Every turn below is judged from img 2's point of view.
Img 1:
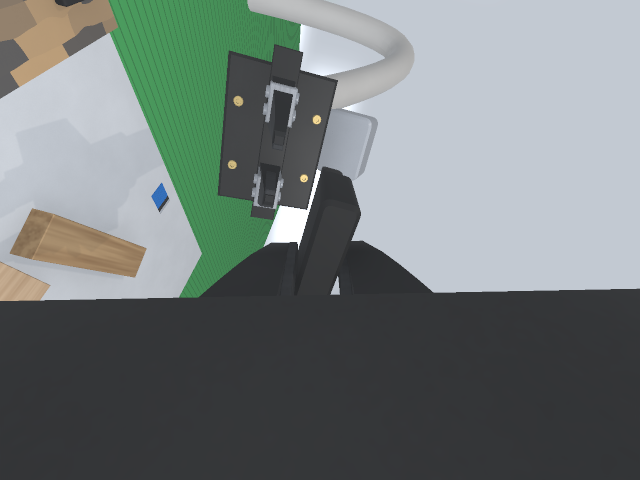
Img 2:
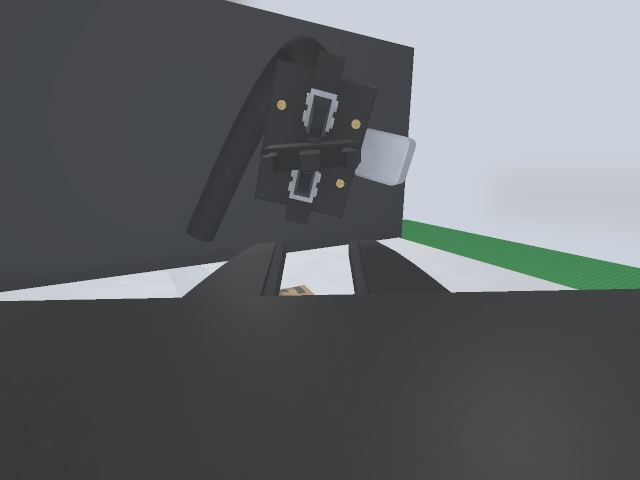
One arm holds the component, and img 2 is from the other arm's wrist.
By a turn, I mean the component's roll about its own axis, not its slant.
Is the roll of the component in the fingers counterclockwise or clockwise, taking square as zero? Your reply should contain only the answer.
Counterclockwise
